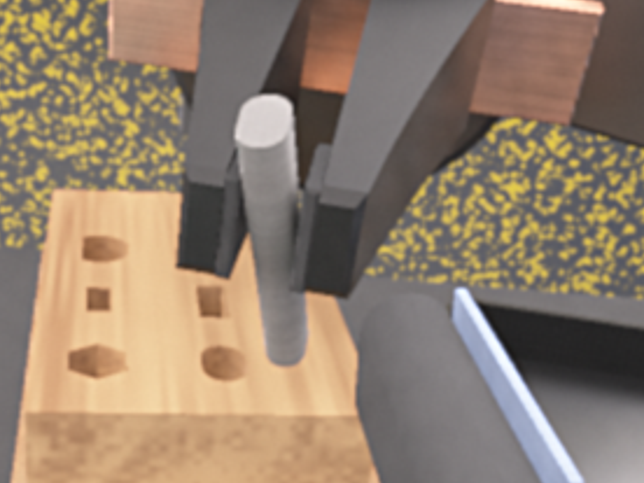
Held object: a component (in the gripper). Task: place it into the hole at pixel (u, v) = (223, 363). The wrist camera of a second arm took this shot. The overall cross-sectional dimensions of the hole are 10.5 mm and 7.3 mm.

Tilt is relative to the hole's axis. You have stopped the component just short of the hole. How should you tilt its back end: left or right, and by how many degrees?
Right, 9°
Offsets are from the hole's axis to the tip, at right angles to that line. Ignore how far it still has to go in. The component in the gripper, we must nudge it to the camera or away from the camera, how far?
Away from the camera, 5.4 mm.
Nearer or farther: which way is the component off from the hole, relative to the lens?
Nearer
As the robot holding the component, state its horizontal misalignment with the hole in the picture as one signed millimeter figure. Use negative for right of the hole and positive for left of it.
-9.4 mm
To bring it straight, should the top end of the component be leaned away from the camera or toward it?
Lean it 23 degrees away from the camera.
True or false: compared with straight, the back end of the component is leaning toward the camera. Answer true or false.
true
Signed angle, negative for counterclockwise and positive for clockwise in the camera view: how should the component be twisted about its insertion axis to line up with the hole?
-17°
